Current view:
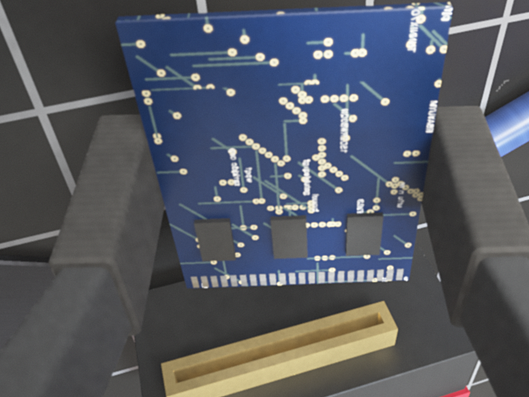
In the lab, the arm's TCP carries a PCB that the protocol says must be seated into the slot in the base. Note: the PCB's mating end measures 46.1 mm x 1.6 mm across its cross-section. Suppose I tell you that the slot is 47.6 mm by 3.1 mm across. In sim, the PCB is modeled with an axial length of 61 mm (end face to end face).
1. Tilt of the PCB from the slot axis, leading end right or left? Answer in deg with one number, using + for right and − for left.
1

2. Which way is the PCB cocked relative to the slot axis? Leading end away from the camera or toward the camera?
Toward

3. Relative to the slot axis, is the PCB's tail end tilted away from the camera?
Yes

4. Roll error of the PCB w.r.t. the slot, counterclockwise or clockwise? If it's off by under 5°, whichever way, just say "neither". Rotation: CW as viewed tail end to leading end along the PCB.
Clockwise

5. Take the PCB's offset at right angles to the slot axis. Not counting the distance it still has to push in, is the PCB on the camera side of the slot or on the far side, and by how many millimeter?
On the far side, 5.7 mm.

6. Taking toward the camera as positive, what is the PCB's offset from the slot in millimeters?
-5.7 mm

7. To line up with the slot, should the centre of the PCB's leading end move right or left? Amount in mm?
Left, 3.9 mm

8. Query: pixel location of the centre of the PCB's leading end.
(297, 281)

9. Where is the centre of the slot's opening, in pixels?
(281, 346)

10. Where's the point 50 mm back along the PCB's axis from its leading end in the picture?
(286, 79)

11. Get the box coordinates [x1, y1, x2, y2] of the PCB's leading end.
[189, 274, 407, 288]

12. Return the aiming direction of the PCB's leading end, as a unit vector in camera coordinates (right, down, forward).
[0.04, 0.73, 0.68]

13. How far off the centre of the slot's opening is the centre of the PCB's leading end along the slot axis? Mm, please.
16.0 mm

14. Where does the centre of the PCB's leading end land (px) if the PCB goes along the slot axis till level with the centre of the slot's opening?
(298, 322)

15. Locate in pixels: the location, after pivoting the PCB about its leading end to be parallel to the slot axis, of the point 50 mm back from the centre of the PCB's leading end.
(294, 84)

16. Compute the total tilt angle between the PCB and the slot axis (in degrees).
2°
